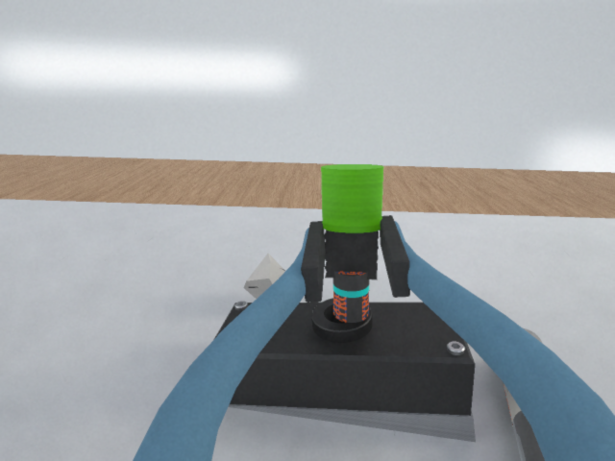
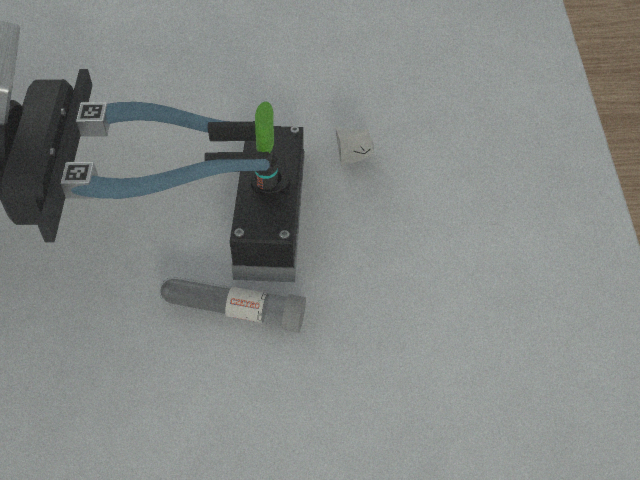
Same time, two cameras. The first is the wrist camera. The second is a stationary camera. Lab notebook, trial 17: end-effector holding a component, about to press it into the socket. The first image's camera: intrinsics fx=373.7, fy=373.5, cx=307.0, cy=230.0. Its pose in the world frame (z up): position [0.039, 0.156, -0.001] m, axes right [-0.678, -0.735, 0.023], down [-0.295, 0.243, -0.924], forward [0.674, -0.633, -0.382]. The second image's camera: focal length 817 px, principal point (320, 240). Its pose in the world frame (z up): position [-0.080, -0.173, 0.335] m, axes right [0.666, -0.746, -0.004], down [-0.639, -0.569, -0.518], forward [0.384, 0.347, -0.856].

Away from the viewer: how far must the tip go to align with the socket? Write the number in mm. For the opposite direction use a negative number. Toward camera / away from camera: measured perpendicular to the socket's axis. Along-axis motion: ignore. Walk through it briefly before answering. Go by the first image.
The first image: tip at (350, 313), socket at (341, 312)
The second image: tip at (266, 181), socket at (270, 177)
Let g be the gap along the axis, d the offset away from the first image's camera, and s the offset to the right in the first image
s ≈ 3.9 mm
In the first image it looks -0.5 mm out along the axis: 0.83 g + 0.56 d - 0.01 s = -0.5
In the second image it looks -2.5 mm across the axis (right is positive): 1.0 d - 0.05 s = -2.5
Solving: g = 1.0 mm, d = -2.3 mm
So: 2.3
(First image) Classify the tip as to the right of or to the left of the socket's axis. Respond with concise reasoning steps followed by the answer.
Tip at (350, 313), socket at (341, 312)
Gap along the axis ≈ 1.0 mm
Pushed straight in, it lands at (351, 315)
Its miss has a component of 9.4 px to the right
Scale that way ≈ 2.42 px/mm
Offset = 9.4 / 2.42 = 3.9 mm
So: right
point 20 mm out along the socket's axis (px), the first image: (338, 270)
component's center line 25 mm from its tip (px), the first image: (351, 257)
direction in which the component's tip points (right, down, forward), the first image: [0.03, 0.94, 0.34]
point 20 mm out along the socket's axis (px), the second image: (268, 155)
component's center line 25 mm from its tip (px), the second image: (265, 155)
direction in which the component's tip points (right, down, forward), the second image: [-0.03, 0.57, 0.82]
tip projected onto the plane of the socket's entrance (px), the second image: (266, 182)
